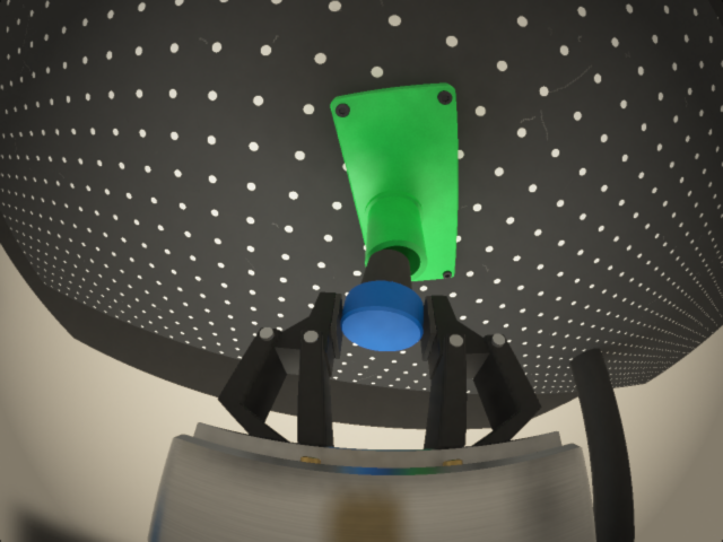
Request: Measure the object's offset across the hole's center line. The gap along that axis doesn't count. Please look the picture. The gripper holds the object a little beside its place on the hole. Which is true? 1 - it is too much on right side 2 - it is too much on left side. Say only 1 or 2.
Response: 2
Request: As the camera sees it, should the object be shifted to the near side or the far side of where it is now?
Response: the far side
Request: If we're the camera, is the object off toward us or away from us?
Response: toward us
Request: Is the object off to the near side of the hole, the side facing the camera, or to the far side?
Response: near
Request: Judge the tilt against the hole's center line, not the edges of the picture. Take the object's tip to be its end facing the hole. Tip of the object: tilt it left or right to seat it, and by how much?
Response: Left by 5°
